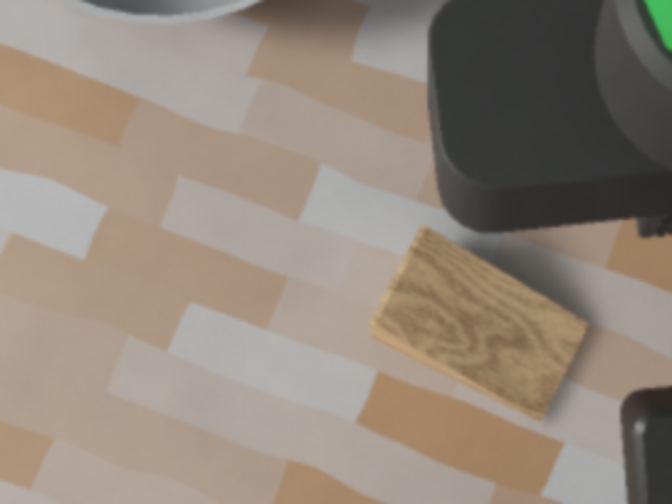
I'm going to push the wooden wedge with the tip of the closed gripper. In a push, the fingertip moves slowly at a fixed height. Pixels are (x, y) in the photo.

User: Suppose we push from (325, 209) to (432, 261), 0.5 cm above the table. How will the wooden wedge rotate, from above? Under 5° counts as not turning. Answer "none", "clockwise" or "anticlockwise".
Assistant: clockwise
